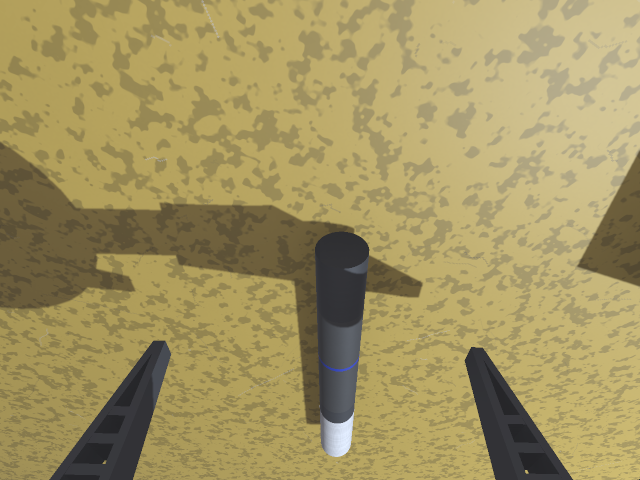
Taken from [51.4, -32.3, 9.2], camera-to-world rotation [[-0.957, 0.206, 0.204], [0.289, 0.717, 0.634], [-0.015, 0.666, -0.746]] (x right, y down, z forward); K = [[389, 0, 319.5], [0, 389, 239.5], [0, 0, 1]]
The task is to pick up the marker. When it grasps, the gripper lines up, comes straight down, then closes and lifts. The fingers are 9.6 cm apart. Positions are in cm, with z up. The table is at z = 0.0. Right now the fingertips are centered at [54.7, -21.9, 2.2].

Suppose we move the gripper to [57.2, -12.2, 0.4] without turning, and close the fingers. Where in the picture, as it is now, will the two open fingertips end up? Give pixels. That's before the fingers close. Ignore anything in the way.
[236, 423] and [418, 427]

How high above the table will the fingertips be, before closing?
0.4 cm

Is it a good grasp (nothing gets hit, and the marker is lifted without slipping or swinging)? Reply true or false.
true
